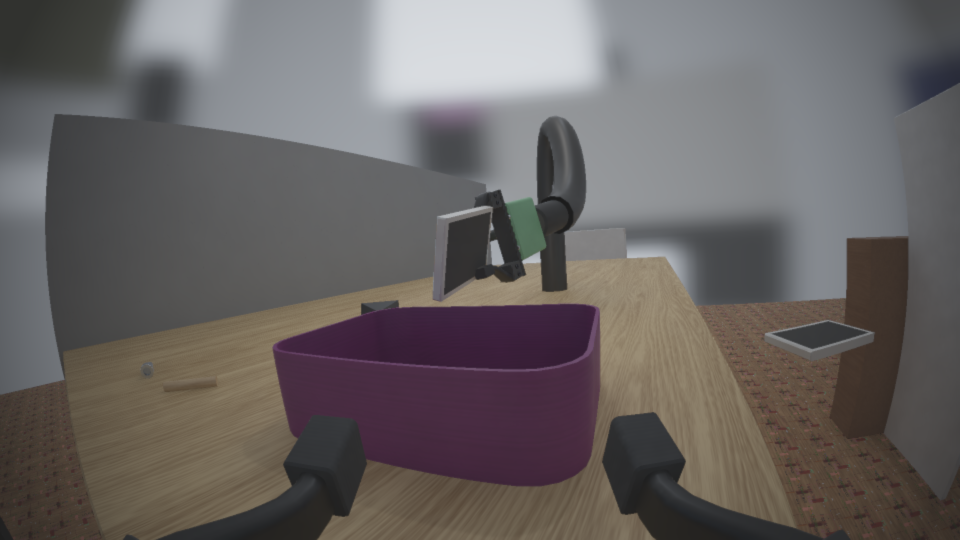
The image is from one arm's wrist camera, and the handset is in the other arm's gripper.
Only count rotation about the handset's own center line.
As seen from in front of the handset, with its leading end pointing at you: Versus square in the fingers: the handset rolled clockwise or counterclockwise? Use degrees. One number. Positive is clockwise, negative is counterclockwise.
24
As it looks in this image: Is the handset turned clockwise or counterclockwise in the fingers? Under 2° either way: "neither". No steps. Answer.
clockwise
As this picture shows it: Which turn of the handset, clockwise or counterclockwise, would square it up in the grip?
counterclockwise
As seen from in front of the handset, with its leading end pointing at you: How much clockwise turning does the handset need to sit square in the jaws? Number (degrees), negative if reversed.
-24
